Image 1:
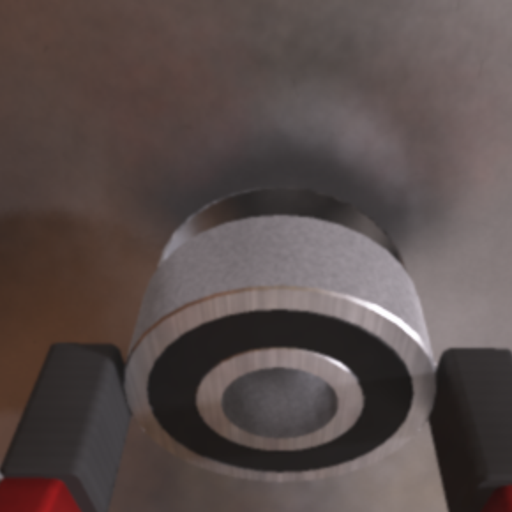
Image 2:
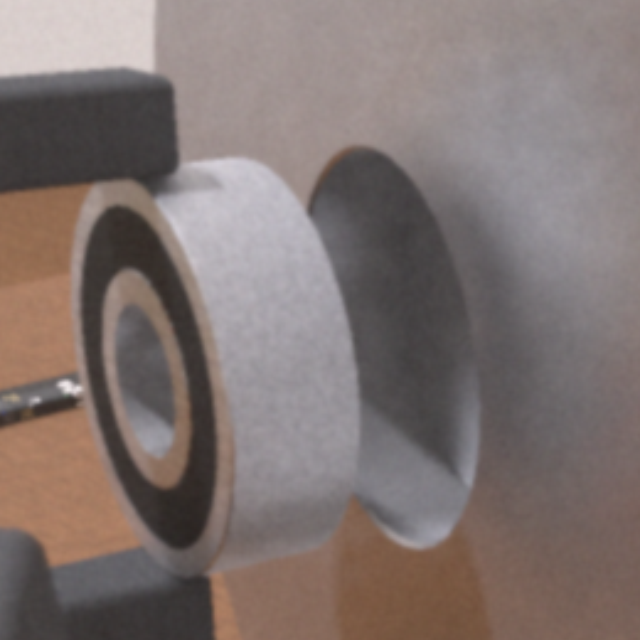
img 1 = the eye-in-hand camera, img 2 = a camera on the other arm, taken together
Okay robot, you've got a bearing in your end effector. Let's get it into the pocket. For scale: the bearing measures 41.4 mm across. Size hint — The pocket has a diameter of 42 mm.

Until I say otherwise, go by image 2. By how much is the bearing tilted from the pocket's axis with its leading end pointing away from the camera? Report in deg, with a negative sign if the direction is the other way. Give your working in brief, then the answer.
If it were straight, the bearing would be seen about 70° from end-on
It's seen about 66° from end-on
Its rear end leans 70 - 66 = 4° towards the camera, so its leading end points away from the camera
Answer: 4

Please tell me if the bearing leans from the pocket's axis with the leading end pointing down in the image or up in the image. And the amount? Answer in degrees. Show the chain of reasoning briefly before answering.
Leading end at (263, 360)
10 mm back along its center line: (175, 375)
If it were straight, that would be at (172, 376)
The difference has a component of 0.0 px up in the image
At about 9.85 px/mm, that's 0.0 / 9.85 = 0.0 mm
Its rear end leans asin(0.0 / 10) = 0° that way
Answer: 0°

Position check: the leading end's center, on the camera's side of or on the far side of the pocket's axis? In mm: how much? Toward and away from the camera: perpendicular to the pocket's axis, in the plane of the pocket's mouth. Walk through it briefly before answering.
Image 2: leading end at (263, 360), pocket at (380, 352)
Image 1: leading end at (280, 334), pocket at (281, 304)
Let g be the gap along the axis, d the offset away from image 2's camera, and s the offset downward in image 2
s ≈ -1.4 mm
In image 2 it looks 12.3 mm out along the axis: 0.91 g + 0.41 d = 12.3
In image 1 it looks 4.5 mm out along the axis: 0.62 g - 0.74 d + 0.26 s = 4.5
Solving: g = 12.0 mm, d = 3.4 mm
Answer: 3.4 mm to the far side

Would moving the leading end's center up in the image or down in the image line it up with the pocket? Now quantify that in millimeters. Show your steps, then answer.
Leading end at (263, 360), pocket at (380, 352)
Gap along the axis ≈ 12.0 mm
Pushed straight in, it lands at (365, 341)
Its miss has a component of 12.8 px up in the image
Scale that way ≈ 9.39 px/mm
Offset = 12.8 / 9.39 = 1.4 mm
Answer: 1.4 mm down
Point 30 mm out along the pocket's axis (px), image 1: (274, 446)
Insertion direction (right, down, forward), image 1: [0.04, -0.69, 0.72]
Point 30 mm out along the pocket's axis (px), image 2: (108, 401)
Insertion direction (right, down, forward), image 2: [0.89, -0.22, 0.41]
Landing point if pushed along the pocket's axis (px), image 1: (282, 287)

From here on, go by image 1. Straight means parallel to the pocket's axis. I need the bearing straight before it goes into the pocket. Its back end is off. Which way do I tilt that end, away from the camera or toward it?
Toward the camera.

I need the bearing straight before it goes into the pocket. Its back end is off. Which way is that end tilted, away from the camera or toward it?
Away from the camera.

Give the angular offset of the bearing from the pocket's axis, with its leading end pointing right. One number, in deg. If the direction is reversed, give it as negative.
-1
